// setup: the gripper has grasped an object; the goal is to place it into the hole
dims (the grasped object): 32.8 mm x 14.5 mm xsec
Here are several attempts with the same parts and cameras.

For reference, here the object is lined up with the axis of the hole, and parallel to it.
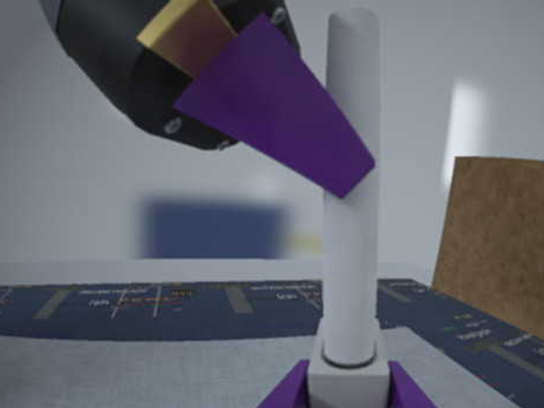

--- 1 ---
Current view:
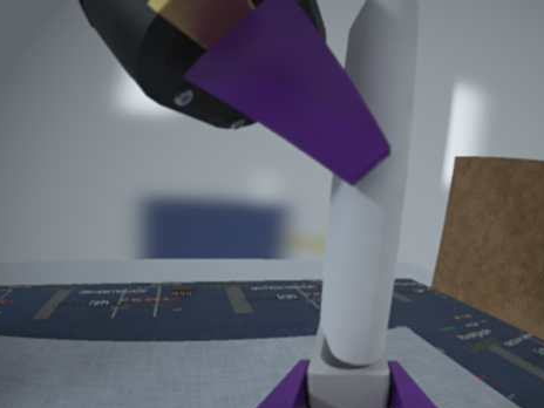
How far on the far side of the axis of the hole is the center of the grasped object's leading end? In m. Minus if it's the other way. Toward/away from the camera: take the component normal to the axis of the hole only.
-0.005

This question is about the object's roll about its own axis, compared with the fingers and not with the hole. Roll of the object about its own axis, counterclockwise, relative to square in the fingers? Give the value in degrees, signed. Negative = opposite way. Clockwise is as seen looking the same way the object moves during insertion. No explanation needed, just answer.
19

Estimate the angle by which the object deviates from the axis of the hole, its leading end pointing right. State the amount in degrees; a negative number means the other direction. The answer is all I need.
-5
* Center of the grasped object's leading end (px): (348, 338)

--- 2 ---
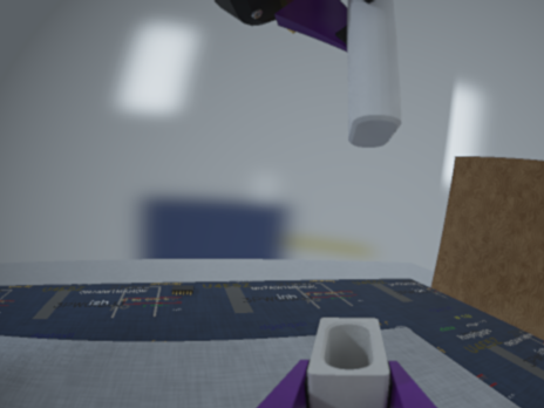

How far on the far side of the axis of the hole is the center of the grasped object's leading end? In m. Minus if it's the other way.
0.010

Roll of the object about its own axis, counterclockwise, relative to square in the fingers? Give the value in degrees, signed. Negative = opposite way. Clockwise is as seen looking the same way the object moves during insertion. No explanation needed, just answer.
0

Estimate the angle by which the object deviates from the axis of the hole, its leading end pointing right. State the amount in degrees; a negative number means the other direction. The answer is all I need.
1
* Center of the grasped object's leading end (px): (372, 135)

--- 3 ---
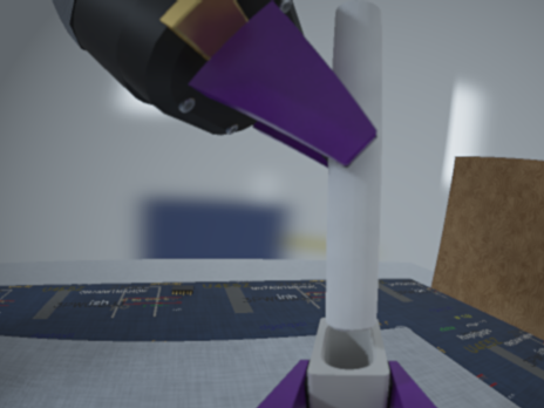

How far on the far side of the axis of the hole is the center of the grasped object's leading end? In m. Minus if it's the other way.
0.002

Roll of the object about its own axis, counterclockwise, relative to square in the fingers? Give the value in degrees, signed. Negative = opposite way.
0

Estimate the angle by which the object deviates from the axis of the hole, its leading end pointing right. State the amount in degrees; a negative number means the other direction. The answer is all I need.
0
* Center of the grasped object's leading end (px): (351, 314)

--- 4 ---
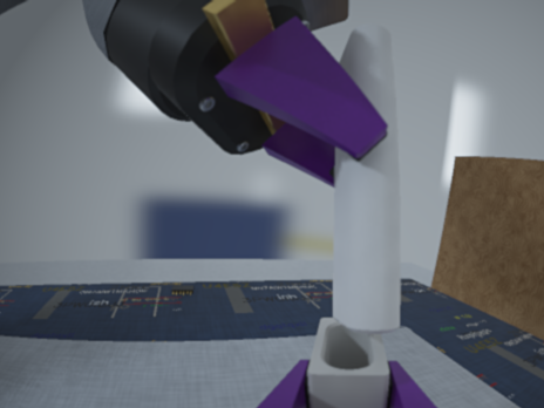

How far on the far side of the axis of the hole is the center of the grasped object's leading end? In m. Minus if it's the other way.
-0.004

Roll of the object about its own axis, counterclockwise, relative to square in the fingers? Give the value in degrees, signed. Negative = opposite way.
15

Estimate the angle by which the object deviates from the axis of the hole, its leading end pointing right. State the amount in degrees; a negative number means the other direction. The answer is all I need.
1
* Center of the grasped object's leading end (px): (362, 324)

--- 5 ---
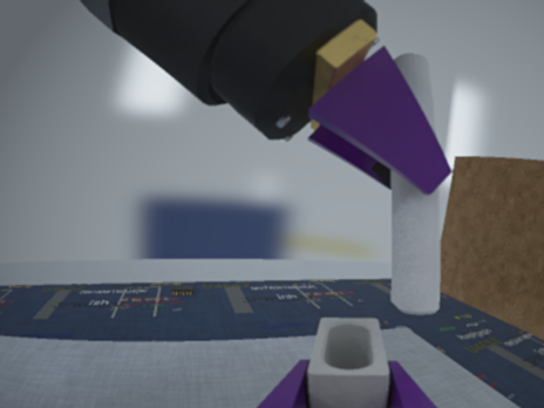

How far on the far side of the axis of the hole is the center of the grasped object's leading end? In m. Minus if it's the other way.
0.021

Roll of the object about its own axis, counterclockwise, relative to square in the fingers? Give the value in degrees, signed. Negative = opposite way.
-9

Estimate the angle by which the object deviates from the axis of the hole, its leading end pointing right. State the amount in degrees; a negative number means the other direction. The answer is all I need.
2
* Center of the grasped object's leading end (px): (412, 307)
